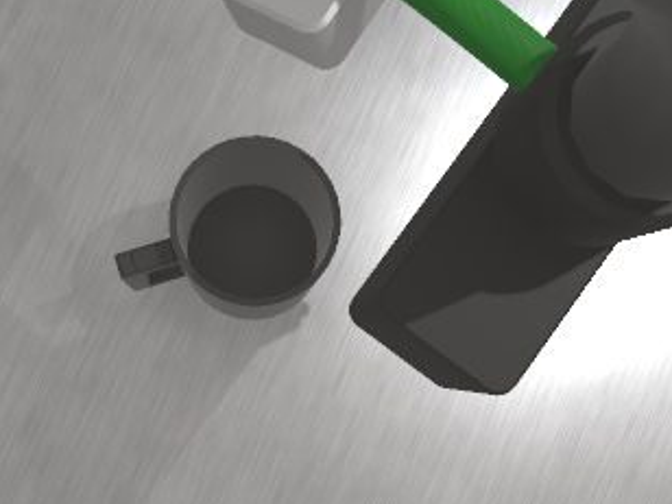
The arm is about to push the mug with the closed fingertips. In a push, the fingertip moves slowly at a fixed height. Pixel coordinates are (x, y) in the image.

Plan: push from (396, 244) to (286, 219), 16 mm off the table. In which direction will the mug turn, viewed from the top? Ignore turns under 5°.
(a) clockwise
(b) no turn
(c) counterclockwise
c
